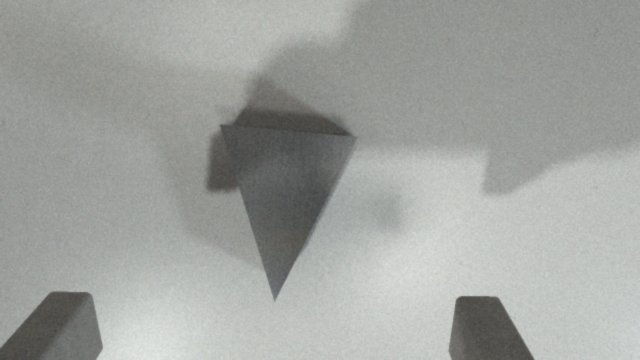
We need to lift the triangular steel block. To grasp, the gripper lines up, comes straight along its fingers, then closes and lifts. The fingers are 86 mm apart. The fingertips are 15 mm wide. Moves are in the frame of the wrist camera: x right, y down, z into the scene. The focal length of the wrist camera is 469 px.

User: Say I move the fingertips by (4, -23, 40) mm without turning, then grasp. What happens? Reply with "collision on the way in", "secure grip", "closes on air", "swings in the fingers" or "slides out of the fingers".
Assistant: secure grip

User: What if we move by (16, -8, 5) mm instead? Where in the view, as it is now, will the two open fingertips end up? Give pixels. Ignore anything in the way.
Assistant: (172, 283) and (509, 287)

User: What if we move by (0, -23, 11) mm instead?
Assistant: (117, 223) and (440, 227)

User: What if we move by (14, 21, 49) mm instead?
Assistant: (205, 337) and (451, 340)
